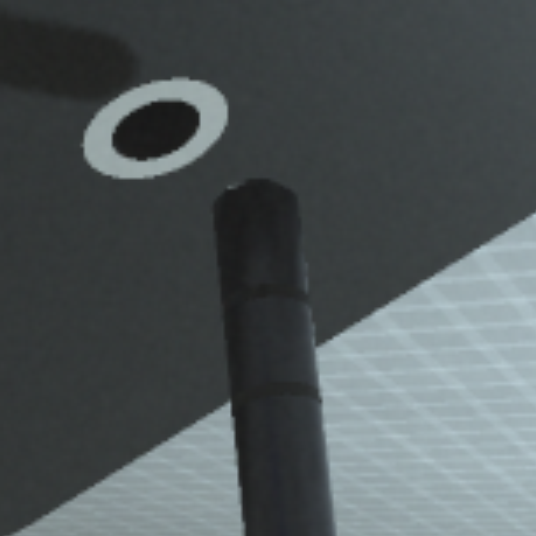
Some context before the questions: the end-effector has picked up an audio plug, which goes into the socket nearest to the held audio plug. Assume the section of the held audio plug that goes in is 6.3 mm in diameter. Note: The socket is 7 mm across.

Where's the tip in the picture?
[254, 193]
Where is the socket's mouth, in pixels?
[156, 130]
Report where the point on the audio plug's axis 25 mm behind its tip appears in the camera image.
[288, 513]
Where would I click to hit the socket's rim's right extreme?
[199, 113]
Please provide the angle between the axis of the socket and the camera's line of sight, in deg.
55°
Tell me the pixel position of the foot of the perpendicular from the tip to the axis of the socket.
[188, 217]
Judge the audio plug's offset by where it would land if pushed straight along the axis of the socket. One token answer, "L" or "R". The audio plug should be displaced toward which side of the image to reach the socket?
L
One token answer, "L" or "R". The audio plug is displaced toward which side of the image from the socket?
R
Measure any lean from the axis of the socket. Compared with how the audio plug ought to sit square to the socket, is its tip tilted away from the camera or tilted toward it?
Toward it
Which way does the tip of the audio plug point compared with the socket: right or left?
Right
